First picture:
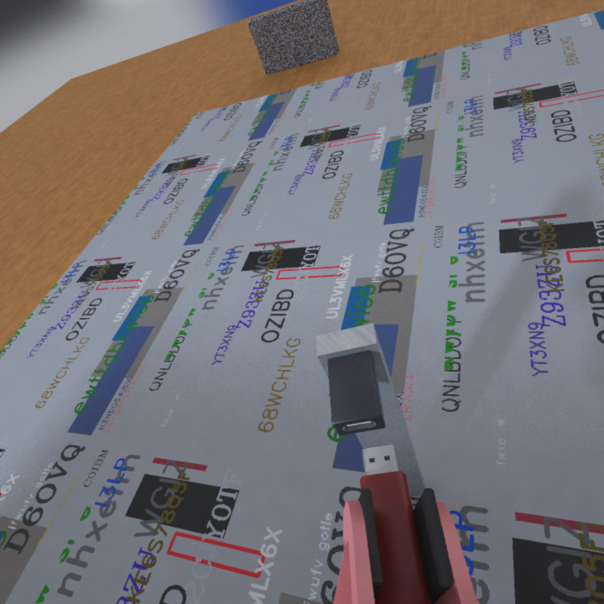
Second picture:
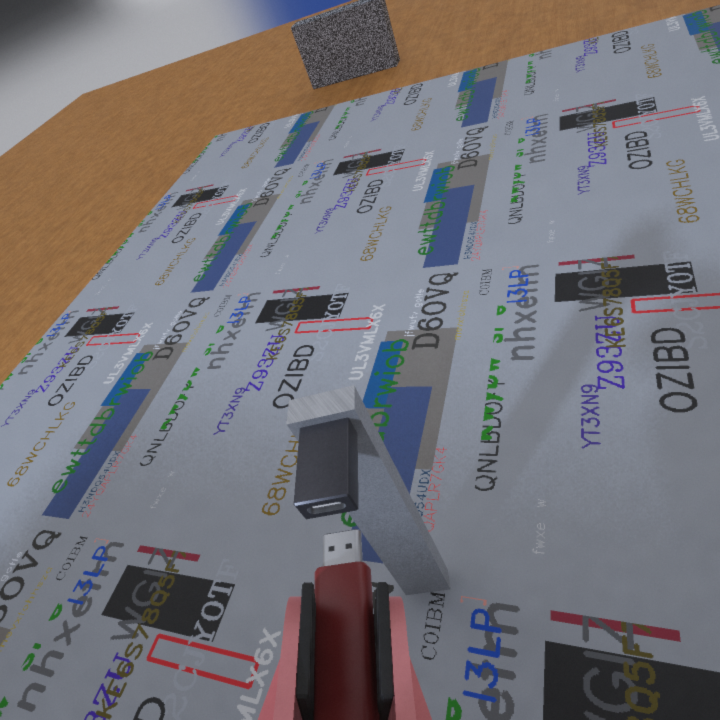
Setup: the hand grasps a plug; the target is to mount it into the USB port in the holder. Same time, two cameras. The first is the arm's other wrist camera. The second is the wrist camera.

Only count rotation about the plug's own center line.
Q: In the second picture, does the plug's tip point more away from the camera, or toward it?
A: away

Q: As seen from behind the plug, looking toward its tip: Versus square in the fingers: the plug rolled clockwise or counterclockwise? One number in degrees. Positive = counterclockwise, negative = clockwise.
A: 19

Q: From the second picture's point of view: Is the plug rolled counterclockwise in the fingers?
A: yes
